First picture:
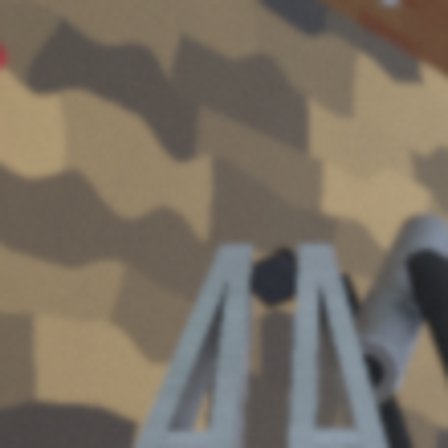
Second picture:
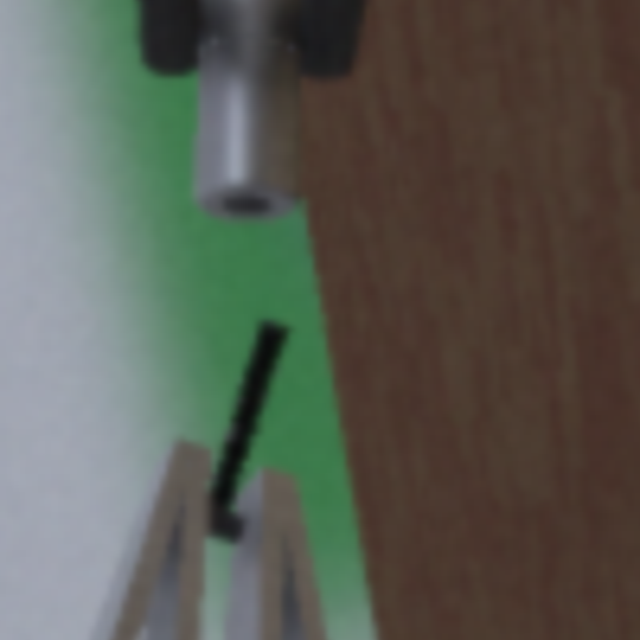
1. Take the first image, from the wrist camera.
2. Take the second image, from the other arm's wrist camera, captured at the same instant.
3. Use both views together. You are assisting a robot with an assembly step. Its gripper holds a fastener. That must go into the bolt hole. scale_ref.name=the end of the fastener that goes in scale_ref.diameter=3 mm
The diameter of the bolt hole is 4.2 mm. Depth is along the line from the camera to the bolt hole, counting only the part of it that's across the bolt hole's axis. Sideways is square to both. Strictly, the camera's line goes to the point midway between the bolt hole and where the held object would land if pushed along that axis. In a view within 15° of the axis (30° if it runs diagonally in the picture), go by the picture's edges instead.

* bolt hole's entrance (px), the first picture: (366, 371)
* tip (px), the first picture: (283, 260)
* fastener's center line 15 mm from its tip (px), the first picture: (276, 277)
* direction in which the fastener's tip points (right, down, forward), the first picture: [-0.01, 0.14, 0.99]
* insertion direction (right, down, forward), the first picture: [0.20, -0.13, 0.97]
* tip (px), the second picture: (275, 323)
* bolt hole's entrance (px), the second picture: (247, 205)
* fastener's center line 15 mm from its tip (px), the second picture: (222, 493)
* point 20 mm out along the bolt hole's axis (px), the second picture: (243, 457)
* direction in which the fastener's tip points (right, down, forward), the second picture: [0.30, -0.94, 0.15]
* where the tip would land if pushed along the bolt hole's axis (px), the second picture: (275, 273)
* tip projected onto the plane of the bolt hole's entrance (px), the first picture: (293, 245)

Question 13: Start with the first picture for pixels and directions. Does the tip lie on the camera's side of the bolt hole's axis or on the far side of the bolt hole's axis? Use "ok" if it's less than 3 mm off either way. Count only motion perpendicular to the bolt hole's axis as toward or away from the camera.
camera's side

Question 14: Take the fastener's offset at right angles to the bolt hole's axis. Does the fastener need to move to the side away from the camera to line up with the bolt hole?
Yes

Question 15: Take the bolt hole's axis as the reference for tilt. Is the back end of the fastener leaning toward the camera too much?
Yes

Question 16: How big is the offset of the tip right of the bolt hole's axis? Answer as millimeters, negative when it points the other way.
-14

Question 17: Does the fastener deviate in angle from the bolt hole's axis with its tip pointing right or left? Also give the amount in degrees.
left, 3°

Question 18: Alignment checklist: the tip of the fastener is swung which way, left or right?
left
